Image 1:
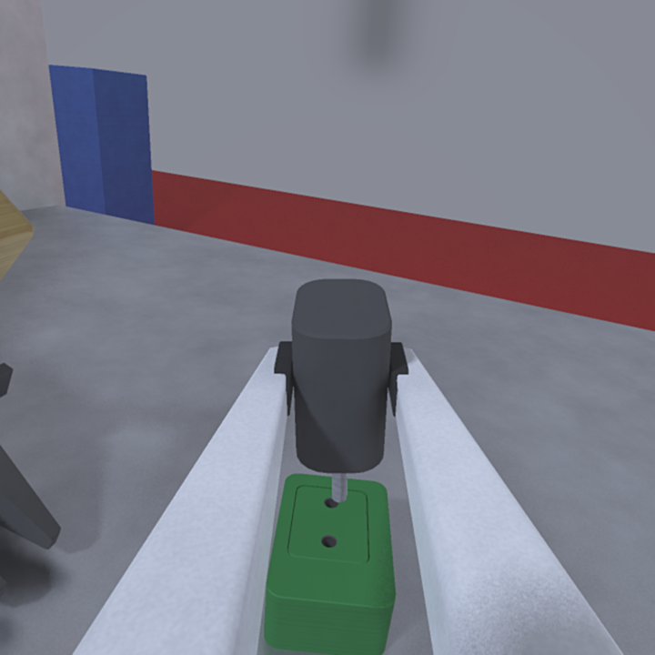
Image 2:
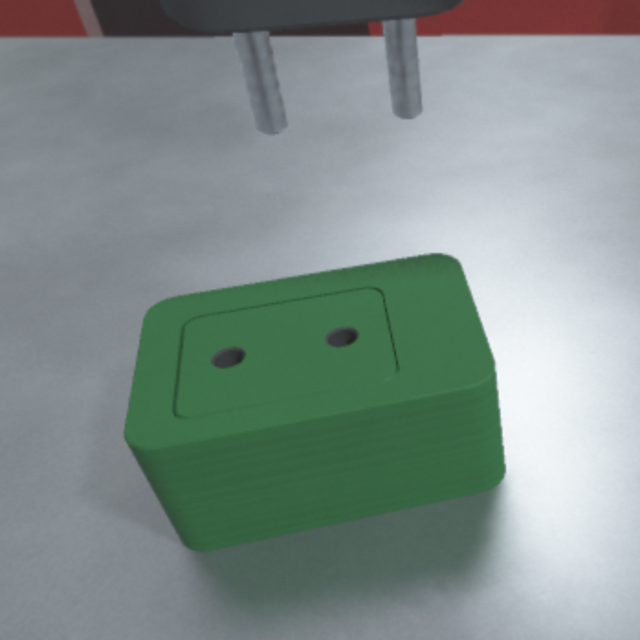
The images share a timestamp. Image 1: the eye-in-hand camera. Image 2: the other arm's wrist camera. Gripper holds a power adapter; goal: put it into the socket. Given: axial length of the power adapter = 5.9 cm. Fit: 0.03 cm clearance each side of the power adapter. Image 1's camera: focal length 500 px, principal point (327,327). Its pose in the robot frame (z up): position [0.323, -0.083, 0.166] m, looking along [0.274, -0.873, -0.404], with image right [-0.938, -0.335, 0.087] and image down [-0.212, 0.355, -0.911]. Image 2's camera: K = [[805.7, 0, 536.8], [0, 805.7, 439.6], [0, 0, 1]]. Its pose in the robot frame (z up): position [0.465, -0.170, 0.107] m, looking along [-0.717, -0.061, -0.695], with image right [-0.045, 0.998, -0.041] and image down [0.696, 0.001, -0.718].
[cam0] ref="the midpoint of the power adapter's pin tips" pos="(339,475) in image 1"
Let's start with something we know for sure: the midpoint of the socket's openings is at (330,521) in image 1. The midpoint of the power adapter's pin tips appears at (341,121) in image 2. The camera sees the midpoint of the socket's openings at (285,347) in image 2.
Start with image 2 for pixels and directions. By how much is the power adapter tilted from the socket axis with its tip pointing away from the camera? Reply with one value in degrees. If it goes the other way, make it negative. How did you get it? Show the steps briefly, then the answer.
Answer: If it were straight, the power adapter would be seen about 69° from end-on
It's seen about 64° from end-on
Its upper end leans 69 - 64 = 5° towards the camera, so its tip points away from the camera
Final answer: 5
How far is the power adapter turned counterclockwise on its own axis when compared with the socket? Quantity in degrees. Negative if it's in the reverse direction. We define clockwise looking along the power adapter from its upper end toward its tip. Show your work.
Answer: Across its tip, its midline runs from (257,130) to (422,112)
Matched to the socket, that would run from (257,129) to (422,113)
So it's rolled about 2° counterclockwise
Final answer: 2
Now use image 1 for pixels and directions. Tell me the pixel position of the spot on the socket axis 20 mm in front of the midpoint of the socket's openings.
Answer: (335,478)
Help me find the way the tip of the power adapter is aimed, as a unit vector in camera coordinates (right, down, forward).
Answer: [0.00, 0.90, 0.45]
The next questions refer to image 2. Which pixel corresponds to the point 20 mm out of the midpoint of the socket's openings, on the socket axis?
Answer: (251,242)
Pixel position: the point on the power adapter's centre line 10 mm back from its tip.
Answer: (329,48)
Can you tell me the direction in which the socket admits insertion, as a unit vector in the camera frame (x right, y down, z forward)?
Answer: [0.04, 0.72, 0.69]
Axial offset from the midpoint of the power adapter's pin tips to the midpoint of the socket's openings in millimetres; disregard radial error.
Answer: 36.1 mm
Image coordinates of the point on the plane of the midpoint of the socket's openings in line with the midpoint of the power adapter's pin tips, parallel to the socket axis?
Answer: (385,328)
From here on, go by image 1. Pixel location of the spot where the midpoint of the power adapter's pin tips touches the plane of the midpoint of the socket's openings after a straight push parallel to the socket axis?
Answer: (328,558)
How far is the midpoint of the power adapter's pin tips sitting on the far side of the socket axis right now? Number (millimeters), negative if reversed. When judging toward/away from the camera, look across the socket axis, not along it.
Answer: -16.9
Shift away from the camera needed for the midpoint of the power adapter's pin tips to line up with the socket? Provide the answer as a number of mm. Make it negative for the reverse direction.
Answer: 16.9
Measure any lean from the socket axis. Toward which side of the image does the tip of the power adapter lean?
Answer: Right
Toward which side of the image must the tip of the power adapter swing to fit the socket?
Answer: Left
